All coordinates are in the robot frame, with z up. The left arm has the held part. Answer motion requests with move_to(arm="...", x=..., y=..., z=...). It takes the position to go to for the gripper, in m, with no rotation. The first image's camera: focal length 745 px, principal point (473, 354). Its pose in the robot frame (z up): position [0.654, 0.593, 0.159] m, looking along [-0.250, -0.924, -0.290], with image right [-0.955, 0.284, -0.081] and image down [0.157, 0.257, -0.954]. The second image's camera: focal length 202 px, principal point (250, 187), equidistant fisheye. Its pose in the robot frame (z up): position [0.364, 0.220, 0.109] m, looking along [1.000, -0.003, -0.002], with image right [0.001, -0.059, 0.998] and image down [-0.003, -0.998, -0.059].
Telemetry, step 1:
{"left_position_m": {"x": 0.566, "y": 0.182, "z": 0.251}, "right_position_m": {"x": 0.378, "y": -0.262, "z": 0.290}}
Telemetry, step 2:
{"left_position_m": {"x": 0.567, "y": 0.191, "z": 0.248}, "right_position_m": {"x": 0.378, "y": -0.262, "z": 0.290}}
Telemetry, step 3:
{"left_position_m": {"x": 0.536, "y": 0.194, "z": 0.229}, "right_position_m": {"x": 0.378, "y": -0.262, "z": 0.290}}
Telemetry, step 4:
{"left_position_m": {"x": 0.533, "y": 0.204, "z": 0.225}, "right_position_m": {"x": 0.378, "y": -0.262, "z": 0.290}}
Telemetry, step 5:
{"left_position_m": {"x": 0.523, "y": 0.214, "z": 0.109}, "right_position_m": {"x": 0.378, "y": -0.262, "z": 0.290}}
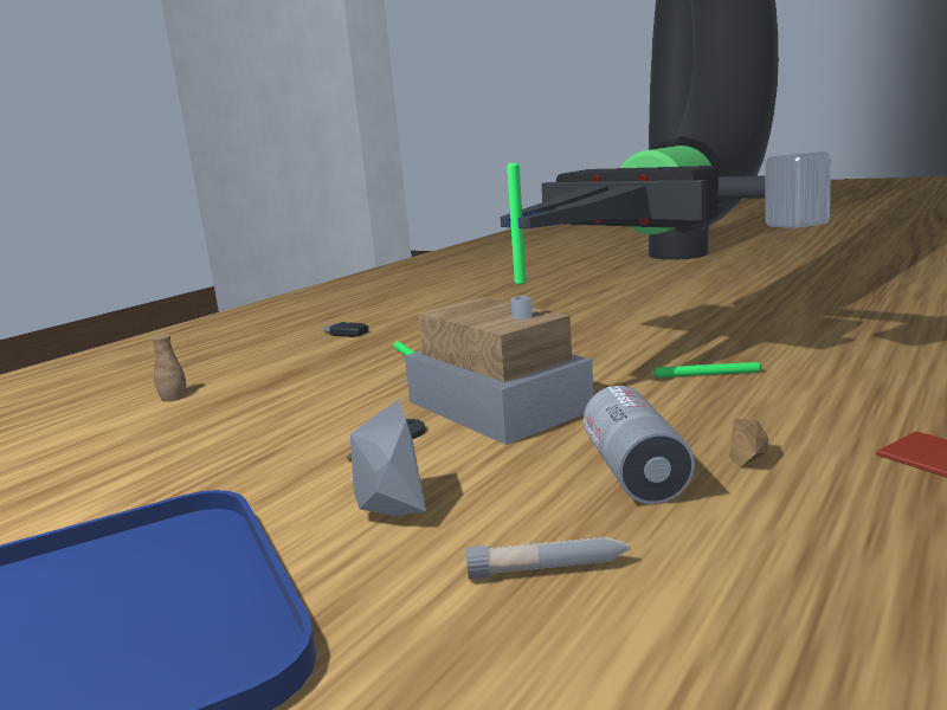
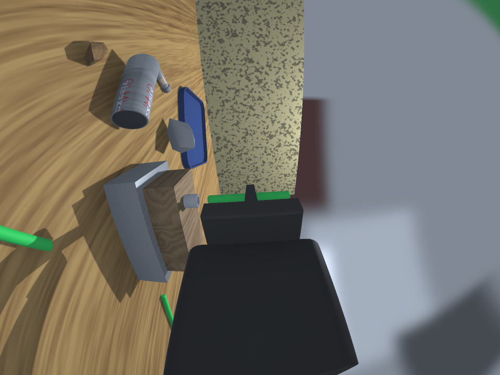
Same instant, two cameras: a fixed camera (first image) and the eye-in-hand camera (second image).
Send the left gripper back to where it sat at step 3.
move_to(arm="left", x=0.536, y=0.194, z=0.229)
